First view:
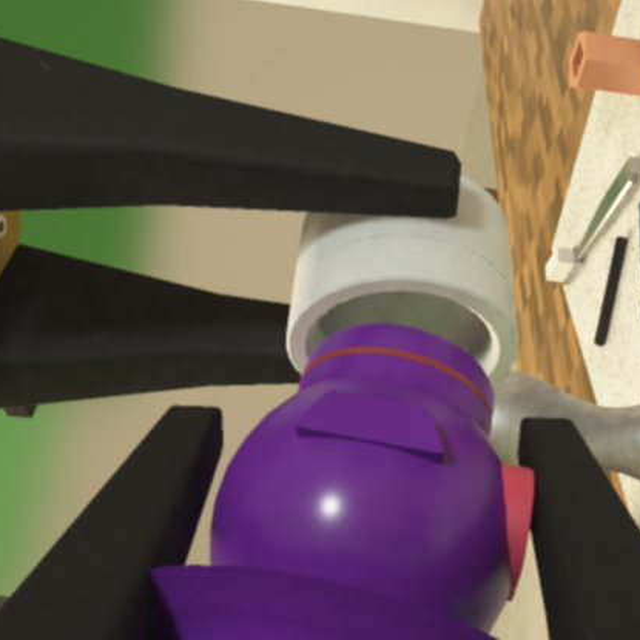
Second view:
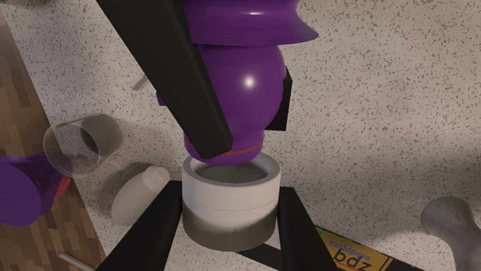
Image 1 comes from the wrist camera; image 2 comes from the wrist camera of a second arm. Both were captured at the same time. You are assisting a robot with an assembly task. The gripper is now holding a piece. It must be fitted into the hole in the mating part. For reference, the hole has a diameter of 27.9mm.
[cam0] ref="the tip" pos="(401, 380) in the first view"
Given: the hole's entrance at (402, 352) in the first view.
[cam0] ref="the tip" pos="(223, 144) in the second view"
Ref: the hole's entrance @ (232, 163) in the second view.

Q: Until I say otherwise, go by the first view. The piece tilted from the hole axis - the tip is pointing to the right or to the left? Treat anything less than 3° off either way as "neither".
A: right
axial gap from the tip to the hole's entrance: 7 mm
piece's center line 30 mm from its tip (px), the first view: (352, 583)
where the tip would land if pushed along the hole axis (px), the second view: (223, 163)

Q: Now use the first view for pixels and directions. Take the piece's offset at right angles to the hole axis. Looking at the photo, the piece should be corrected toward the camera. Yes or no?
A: No

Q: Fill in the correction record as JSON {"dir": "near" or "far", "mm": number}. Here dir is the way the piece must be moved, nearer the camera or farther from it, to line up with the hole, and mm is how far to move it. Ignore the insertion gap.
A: {"dir": "far", "mm": 3}
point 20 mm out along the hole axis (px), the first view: (398, 471)
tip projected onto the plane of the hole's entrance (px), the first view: (402, 340)
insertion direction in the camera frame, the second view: [-0.05, 0.95, 0.31]
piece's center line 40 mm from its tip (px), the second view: (226, 25)
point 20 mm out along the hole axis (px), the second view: (234, 109)
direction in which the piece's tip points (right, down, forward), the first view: [0.19, -0.72, 0.66]

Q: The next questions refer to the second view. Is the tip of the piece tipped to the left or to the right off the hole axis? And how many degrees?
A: 0°
